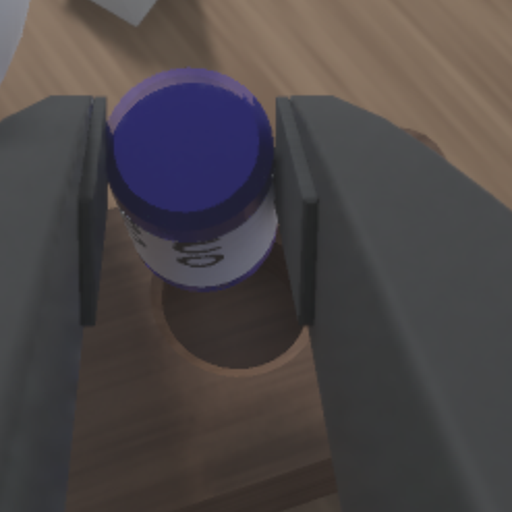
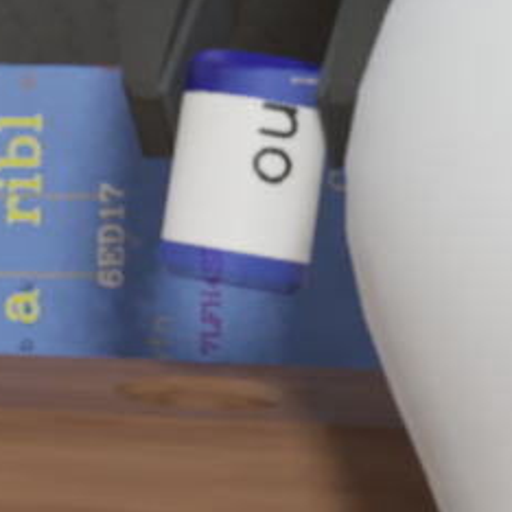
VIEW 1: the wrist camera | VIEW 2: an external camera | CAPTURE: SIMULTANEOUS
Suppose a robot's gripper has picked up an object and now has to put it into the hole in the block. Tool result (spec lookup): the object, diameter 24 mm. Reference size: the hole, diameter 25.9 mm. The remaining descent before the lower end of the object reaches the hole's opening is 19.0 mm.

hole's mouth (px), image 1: (236, 292)
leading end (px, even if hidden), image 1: (204, 222)
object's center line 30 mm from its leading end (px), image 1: (190, 160)
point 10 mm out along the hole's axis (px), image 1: (238, 269)
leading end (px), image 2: (230, 284)
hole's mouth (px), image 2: (202, 392)
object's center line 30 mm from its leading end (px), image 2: (256, 105)
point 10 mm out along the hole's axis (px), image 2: (202, 332)
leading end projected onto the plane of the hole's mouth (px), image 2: (229, 400)
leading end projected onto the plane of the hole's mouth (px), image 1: (201, 269)

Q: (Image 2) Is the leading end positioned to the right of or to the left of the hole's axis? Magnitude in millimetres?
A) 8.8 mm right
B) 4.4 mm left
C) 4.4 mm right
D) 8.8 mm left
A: C

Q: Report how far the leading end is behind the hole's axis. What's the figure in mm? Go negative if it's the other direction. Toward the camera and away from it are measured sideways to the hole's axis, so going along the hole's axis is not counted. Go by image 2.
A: -5.9

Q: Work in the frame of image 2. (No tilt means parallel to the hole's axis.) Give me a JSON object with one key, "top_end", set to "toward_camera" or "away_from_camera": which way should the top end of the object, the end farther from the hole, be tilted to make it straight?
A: {"top_end": "toward_camera"}

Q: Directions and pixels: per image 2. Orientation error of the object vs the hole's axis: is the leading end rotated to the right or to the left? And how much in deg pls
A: left, 8°

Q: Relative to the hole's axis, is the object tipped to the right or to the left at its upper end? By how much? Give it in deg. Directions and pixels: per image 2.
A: right, 8°

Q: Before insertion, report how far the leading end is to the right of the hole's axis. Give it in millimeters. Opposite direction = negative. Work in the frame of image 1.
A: -6.3

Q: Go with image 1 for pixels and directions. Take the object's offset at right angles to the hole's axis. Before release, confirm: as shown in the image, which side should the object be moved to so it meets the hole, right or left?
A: Right

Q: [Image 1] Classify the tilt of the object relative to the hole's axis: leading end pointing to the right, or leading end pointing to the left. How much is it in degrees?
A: right, 5°

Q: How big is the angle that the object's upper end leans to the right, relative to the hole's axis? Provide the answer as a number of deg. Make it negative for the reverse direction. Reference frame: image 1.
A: -5
